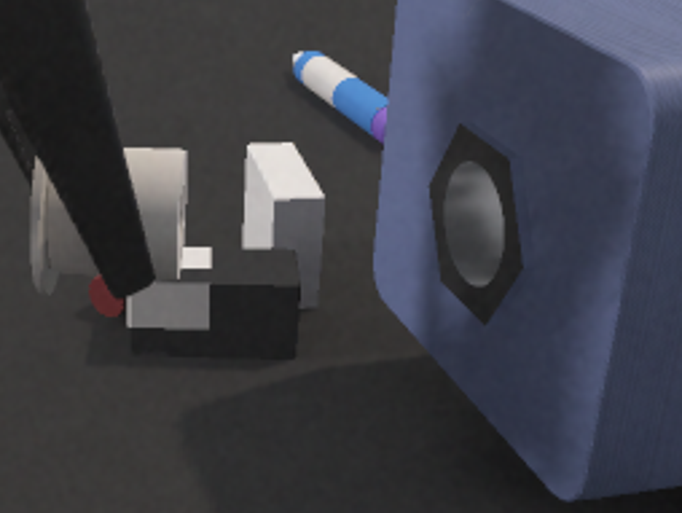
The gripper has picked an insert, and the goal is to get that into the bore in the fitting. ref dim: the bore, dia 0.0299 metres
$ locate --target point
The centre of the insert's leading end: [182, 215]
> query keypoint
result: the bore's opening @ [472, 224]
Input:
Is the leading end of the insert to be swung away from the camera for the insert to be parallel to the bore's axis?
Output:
Yes

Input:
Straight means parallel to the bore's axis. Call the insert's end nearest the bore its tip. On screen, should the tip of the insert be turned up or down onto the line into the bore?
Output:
up

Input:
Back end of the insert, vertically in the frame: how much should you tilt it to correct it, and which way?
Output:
9°, down

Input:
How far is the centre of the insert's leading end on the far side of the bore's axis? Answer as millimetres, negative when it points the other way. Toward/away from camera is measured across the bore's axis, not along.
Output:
-1.1
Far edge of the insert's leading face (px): [185, 218]
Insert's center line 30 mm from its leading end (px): [51, 208]
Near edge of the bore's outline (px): [503, 222]
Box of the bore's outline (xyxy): [444, 161, 503, 286]
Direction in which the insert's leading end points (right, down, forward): [0.99, 0.06, -0.12]
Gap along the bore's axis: 70.7 mm
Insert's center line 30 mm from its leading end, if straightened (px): [52, 228]
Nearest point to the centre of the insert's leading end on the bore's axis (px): [184, 254]
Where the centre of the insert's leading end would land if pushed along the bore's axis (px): [471, 186]
